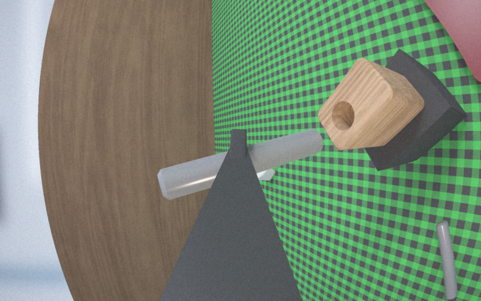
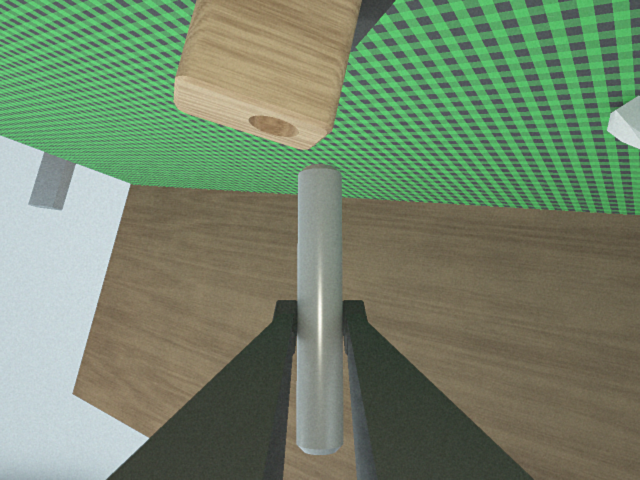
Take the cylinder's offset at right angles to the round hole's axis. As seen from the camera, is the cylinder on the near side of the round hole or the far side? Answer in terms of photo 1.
far
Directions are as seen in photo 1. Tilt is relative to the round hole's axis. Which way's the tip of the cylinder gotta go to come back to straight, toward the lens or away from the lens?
Away
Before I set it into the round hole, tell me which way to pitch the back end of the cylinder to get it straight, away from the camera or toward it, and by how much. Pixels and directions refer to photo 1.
Toward the camera by 5°
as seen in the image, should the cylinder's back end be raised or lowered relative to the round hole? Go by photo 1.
it should be raised.
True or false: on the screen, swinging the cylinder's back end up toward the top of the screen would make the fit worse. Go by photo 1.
False
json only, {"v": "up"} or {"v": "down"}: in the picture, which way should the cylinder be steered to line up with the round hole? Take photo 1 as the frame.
{"v": "up"}
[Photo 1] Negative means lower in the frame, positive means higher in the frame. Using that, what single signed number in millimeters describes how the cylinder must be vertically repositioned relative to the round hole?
+13 mm
